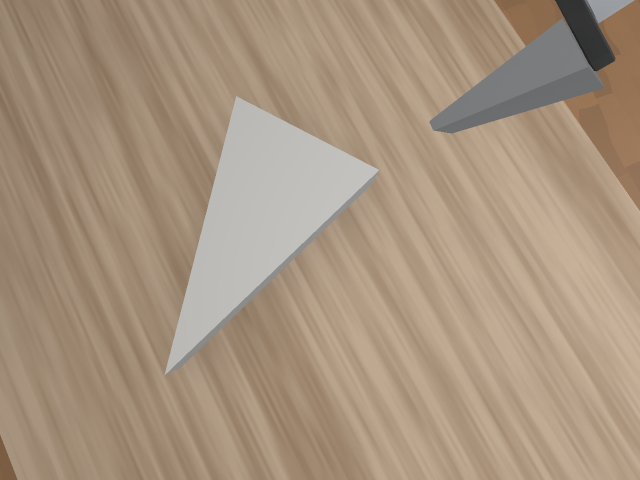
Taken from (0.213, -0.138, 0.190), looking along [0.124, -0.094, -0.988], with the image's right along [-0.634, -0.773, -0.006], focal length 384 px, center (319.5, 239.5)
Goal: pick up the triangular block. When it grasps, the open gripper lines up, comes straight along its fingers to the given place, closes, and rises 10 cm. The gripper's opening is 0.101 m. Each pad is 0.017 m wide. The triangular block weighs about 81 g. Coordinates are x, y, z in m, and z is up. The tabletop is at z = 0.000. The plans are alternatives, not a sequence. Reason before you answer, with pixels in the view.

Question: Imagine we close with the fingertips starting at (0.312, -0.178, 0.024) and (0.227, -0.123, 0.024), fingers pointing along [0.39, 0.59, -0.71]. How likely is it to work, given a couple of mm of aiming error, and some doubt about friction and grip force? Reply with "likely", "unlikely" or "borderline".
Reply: Open fingertips: (253, 81) and (272, 297)
Their height above the table: 0.024 m
Way in: clear.
The fingers overlap it by 0.001 m from their tips.
They meet a corner or a slope.
That's too steep for friction to hold.
Answer: unlikely

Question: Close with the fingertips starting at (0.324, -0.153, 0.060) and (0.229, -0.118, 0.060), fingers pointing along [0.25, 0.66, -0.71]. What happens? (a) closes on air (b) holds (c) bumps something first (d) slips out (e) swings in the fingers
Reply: Open fingertips: (165, 43) and (244, 301)
Their height above the table: 0.060 m
Way in: clear.
Between the pads: nothing. They close 0.050 m to the side of it.
Answer: a
